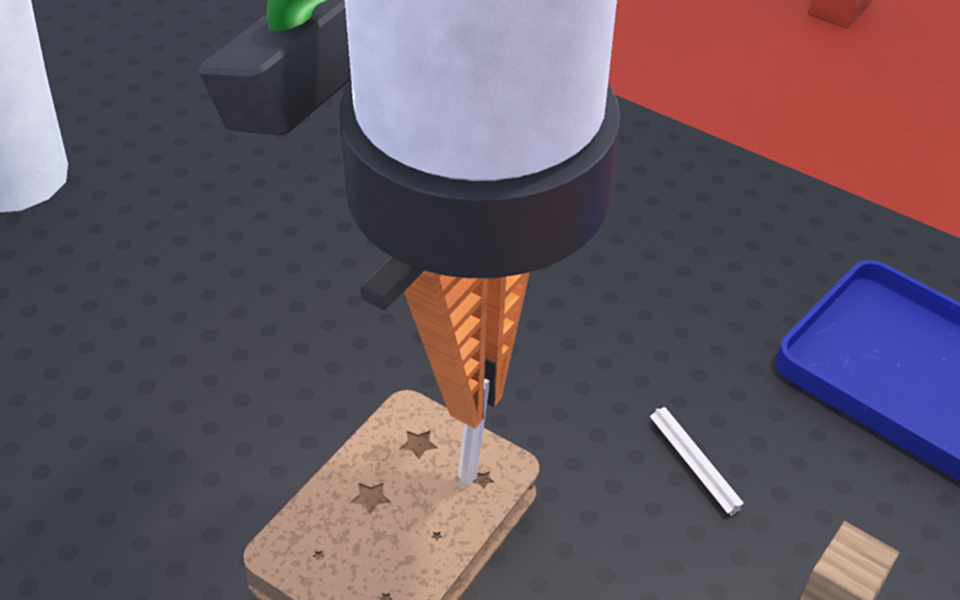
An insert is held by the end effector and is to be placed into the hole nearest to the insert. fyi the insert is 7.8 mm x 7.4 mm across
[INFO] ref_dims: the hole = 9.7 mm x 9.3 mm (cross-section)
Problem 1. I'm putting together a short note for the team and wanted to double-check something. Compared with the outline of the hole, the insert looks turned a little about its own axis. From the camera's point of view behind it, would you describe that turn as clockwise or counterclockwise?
Counterclockwise
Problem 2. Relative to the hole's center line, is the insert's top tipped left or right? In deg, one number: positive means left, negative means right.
-2.6
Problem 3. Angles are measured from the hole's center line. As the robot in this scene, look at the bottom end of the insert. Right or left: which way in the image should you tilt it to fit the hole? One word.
right
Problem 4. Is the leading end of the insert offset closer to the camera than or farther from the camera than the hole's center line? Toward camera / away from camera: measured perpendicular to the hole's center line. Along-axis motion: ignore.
Closer
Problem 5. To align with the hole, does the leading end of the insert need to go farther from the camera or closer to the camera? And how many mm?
1 mm farther
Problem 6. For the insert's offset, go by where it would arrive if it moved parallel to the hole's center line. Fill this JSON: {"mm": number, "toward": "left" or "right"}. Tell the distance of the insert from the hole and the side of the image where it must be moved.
{"mm": 7, "toward": "right"}
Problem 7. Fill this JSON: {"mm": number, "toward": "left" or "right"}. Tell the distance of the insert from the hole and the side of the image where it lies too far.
{"mm": 7, "toward": "left"}
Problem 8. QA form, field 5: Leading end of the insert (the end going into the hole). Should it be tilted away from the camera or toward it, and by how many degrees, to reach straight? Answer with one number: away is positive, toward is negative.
2.1°
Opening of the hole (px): (483, 479)
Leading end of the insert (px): (466, 479)
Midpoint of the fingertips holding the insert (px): (476, 406)
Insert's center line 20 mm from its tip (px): (470, 447)
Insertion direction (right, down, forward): [-0.04, 0.72, 0.70]
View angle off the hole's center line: 36.7°
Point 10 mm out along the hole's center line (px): (484, 464)
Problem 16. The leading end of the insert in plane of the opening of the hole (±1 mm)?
Yes
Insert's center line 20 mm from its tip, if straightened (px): (468, 448)
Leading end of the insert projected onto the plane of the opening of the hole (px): (466, 479)
